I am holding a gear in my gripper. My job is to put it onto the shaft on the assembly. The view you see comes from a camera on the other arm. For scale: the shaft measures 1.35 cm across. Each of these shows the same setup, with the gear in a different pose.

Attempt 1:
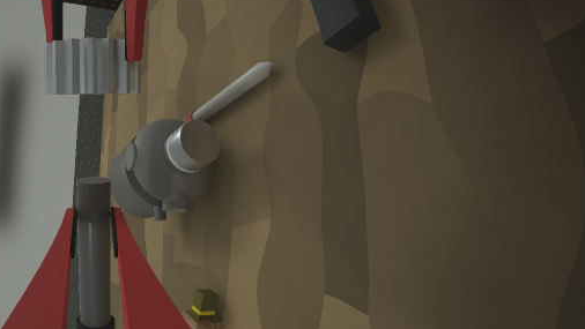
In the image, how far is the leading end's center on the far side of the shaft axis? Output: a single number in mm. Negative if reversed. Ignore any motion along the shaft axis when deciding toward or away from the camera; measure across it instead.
0
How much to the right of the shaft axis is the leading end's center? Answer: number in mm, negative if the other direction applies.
0
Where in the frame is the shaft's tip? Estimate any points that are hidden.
[93, 180]
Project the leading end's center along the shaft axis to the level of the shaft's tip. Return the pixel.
[93, 180]
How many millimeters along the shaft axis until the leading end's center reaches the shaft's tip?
34 mm

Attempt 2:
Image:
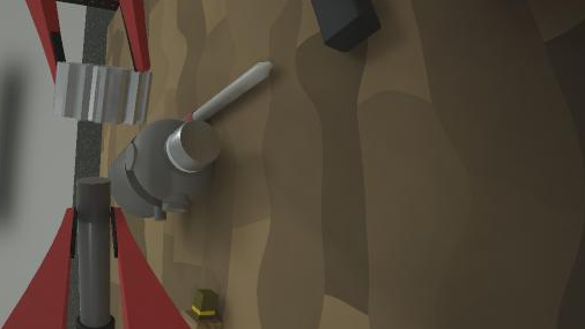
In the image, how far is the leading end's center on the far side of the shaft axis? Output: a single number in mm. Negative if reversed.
2
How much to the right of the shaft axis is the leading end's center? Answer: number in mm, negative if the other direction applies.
3
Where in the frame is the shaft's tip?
[93, 180]
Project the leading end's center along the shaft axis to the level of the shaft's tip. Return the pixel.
[99, 179]
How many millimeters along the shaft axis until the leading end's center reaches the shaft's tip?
25 mm

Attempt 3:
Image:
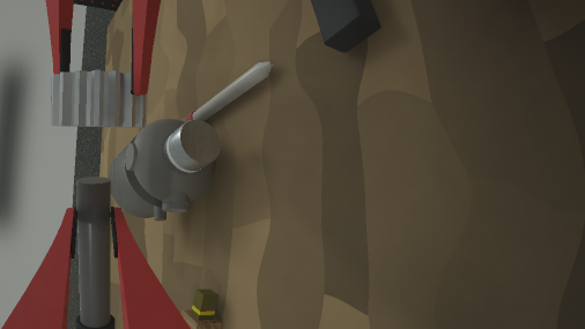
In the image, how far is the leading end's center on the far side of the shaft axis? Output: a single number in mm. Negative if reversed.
0
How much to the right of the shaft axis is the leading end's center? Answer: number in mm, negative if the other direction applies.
2
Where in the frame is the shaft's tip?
[93, 180]
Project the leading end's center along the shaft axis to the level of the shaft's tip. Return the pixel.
[98, 179]
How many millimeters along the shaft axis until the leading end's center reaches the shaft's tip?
21 mm

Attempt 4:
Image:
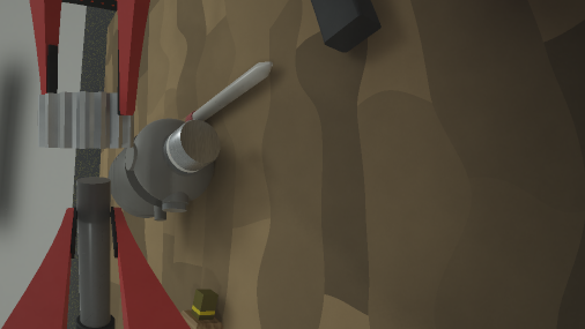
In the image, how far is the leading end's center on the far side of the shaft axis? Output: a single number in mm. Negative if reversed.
-3
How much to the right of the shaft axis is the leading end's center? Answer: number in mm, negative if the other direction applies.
-3
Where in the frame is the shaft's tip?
[93, 180]
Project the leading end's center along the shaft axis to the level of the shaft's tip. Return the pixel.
[86, 181]
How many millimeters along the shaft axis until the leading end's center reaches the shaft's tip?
14 mm

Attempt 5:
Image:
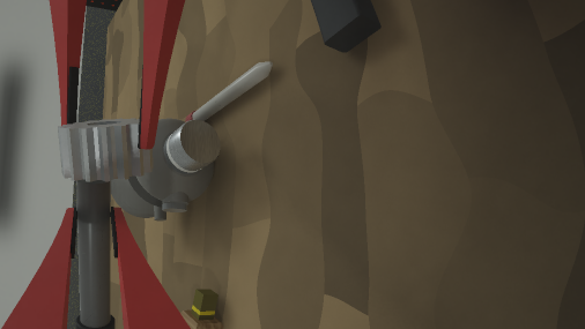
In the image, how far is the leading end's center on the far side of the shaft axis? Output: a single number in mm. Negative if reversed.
3
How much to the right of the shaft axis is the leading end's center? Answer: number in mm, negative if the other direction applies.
6
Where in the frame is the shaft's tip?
[93, 180]
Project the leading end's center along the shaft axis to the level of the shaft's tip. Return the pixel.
[107, 178]
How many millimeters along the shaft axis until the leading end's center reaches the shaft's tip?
3 mm

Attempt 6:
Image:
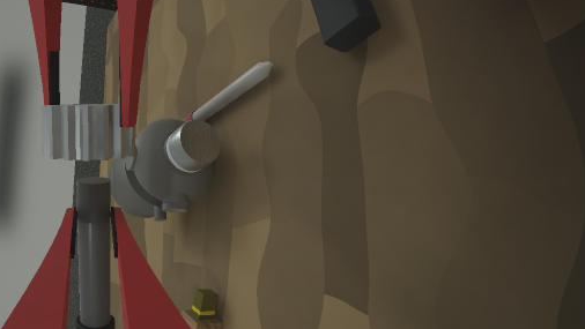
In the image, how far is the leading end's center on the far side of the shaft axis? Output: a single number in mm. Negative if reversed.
1
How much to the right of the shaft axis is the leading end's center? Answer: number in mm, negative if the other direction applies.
-2
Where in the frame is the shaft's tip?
[93, 180]
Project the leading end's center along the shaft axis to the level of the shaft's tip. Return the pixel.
[89, 179]
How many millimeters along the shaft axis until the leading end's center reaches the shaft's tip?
10 mm

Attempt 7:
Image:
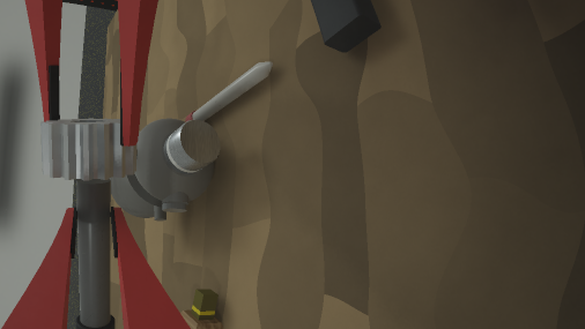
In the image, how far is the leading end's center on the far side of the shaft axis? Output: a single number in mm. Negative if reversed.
-2
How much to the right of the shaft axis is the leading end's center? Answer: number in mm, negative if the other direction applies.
-2
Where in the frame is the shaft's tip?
[93, 180]
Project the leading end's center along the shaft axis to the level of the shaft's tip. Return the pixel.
[89, 181]
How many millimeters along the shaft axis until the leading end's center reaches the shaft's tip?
4 mm
